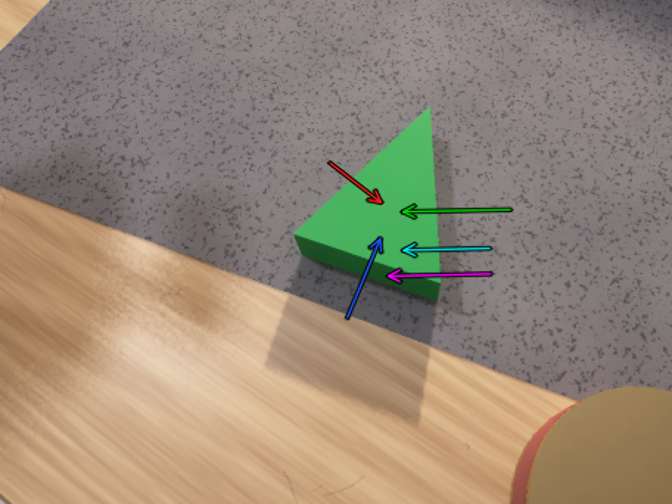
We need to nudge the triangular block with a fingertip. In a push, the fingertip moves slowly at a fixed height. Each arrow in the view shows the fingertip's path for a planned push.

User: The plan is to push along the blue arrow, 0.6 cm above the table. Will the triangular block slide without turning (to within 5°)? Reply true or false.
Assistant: true
